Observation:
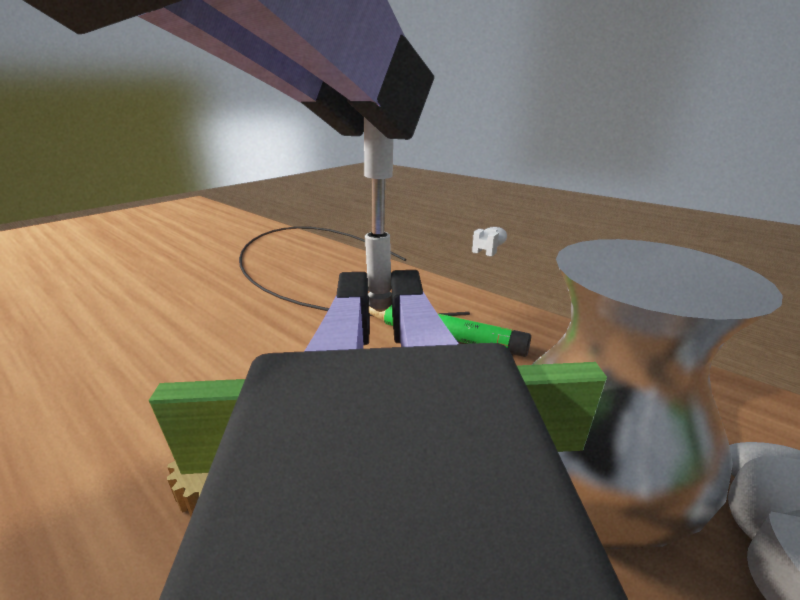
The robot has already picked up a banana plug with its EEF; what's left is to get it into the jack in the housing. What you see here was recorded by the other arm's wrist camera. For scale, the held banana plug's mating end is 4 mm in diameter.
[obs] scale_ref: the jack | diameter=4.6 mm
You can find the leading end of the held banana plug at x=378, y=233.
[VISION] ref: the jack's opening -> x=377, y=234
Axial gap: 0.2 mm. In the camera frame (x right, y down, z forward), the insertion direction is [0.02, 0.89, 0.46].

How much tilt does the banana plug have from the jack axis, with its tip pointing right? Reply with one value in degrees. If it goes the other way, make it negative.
-3

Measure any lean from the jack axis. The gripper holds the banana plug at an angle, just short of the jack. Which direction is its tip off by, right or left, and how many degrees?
Left, 3 degrees
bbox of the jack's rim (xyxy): [370, 232, 384, 236]
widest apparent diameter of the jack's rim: 15 px
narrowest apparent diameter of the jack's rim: 5 px
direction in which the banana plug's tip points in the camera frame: [-0.03, 0.86, 0.51]
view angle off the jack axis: 72 degrees
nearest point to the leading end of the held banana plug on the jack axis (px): x=377, y=233
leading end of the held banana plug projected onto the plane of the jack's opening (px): x=378, y=234
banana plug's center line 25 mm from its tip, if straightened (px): x=374, y=149
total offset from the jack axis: 0.3 mm
